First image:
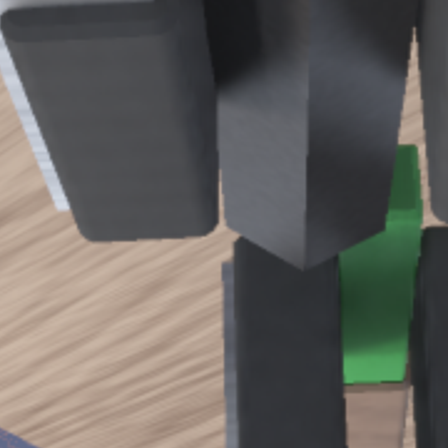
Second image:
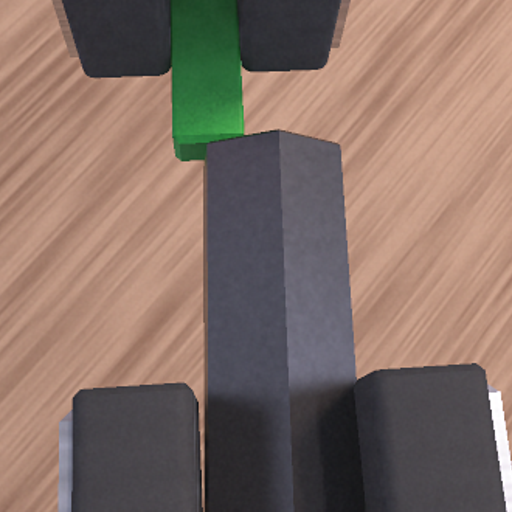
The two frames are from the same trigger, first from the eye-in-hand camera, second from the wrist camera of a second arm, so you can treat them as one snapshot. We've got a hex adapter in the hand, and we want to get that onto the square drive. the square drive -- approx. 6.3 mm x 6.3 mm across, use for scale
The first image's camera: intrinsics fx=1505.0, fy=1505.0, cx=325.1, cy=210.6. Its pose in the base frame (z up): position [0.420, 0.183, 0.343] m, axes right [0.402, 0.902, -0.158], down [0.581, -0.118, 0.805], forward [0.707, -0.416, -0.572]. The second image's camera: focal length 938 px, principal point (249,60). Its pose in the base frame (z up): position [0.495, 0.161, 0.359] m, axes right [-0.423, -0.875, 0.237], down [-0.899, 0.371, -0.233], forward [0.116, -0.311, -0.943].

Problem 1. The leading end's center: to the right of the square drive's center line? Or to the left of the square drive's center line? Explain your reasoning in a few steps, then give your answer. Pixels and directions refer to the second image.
Leading end at (269,154), square drive at (209,151)
Gap along the axis ≈ 0.7 mm
Pushed straight on, it lands at (269,146)
Its miss has a component of 60.2 px to the right
Scale that way ≈ 11.1 px/mm
Offset = 60.2 / 11.1 = 5.4 mm
Final answer: Right

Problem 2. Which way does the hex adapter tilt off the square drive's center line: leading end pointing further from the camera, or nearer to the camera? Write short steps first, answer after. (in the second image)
Leading end at (269,154)
20 mm back along its center line: (277,389)
If it were straight, that would be at (284,390)
The difference has a component of 0.6 px nearer to the camera
At about 0.93 px/mm, that's 0.6 / 0.93 = 0.6 mm
Its back end leans asin(0.6 / 20) = 2° that way, so its leading end points further from the camera
Final answer: Further

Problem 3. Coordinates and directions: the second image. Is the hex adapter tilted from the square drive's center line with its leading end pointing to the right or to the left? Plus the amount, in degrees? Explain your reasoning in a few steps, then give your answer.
Leading end at (269,154)
20 mm back along its center line: (277,389)
If it were straight, that would be at (284,390)
The difference has a component of 6.9 px to the left
At about 12.36 px/mm, that's 6.9 / 12.36 = 0.6 mm
Its back end leans asin(0.6 / 20) = 2° that way, so its leading end points to the right
Final answer: 2° right

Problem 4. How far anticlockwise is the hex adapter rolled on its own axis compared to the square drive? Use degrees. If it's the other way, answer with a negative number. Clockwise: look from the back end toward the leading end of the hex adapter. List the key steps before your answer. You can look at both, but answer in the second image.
Across its leading end, its midline runs from (204,153) to (333,154)
Matched to the square drive, that would run from (204,155) to (334,153)
So it's rolled about 4° clockwise
Final answer: -4

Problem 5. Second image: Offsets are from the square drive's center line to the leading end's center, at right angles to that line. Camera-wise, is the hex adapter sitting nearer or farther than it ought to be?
nearer

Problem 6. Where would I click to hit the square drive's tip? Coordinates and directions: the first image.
(378,179)

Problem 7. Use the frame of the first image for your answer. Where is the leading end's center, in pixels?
(306,188)

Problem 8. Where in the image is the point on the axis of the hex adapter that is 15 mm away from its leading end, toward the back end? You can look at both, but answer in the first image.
(308,90)

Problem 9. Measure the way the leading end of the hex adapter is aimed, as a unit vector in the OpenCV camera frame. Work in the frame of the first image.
[-0.02, 0.41, 0.91]

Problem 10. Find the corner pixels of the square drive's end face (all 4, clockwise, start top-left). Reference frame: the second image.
(178,143), (239,141), (238,159), (180,161)

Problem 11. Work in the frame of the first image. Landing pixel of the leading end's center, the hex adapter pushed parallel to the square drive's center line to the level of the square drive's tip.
(306,192)

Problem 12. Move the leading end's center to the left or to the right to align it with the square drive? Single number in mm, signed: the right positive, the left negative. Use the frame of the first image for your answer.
+5.3

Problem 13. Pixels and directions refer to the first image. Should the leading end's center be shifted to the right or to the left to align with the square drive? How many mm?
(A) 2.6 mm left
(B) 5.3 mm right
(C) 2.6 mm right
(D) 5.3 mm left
B
